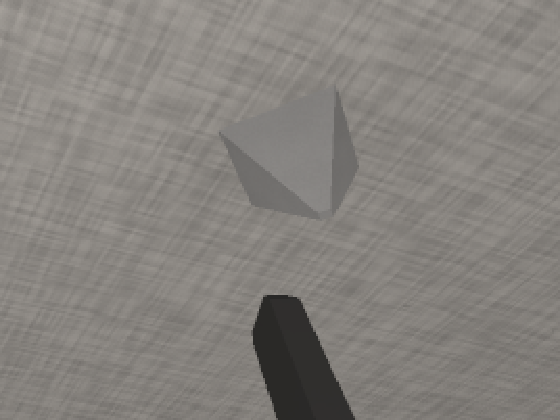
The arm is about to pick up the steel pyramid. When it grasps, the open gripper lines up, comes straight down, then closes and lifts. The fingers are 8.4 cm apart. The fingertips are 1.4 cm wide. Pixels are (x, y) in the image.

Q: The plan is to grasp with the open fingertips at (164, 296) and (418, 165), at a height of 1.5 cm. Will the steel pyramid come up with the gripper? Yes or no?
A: No
